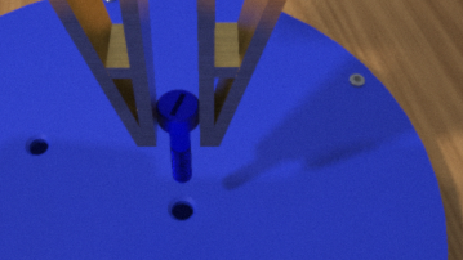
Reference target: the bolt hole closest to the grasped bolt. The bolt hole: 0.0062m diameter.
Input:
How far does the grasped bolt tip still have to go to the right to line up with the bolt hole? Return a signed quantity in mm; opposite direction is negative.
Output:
-1

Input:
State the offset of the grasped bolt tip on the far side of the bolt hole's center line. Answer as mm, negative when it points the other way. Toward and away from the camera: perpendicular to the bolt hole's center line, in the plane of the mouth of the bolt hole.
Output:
0

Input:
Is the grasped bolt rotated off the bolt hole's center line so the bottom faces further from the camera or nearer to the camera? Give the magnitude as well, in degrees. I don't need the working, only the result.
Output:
0 degrees
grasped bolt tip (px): (182, 175)
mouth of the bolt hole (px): (182, 208)
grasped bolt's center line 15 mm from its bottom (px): (180, 140)
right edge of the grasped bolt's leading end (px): (191, 174)
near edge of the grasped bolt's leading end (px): (182, 183)
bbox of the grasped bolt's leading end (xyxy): [172, 167, 191, 183]
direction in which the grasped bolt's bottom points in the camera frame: [0.01, 0.56, 0.83]
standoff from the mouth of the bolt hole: 16 mm
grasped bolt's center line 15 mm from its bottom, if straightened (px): (180, 140)
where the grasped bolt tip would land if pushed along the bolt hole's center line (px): (184, 208)
